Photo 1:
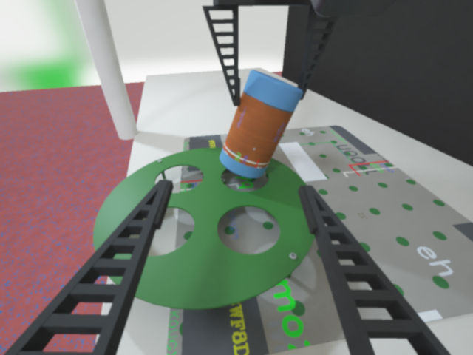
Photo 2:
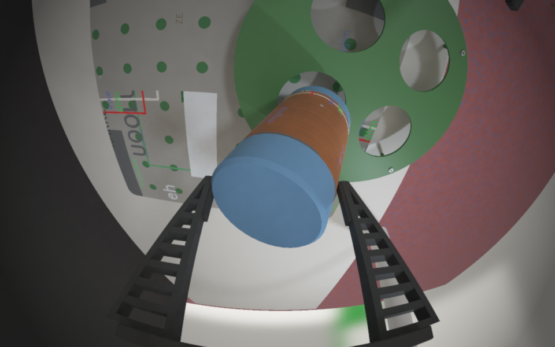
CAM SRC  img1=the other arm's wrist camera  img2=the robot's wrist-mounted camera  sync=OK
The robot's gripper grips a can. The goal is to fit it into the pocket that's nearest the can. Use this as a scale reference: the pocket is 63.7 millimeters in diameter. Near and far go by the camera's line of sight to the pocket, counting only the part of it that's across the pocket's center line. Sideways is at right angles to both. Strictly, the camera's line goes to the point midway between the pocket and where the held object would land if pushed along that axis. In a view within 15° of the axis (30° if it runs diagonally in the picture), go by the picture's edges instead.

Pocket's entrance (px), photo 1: [244, 176]
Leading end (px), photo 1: [241, 165]
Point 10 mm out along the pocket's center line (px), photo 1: [244, 170]
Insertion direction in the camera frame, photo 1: [0.01, 0.81, 0.59]
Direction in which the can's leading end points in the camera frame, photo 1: [-0.34, 0.81, 0.48]
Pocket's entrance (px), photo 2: [312, 105]
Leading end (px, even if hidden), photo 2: [315, 119]
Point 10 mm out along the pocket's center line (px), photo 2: [313, 109]
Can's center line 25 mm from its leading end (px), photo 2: [308, 131]
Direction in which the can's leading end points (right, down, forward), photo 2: [0.37, -0.60, 0.71]
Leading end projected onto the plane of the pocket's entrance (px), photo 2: [313, 113]
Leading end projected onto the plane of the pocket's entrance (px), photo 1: [241, 173]
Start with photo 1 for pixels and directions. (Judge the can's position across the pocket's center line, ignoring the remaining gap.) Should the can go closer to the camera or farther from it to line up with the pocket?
Closer
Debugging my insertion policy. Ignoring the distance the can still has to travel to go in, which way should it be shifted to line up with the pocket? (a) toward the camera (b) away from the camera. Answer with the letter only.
a
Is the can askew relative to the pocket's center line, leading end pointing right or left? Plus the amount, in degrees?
20° left
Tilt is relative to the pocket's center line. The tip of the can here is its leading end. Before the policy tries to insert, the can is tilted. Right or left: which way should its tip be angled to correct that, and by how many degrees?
Right, 20 degrees
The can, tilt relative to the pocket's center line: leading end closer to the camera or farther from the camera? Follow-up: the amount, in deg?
7° closer
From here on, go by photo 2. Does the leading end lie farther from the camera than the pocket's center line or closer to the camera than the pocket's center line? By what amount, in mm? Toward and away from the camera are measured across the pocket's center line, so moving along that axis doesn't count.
8 mm farther
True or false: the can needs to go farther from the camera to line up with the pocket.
False
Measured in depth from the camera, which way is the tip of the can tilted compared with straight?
Away from the camera
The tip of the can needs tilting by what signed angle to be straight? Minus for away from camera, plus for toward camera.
+9°
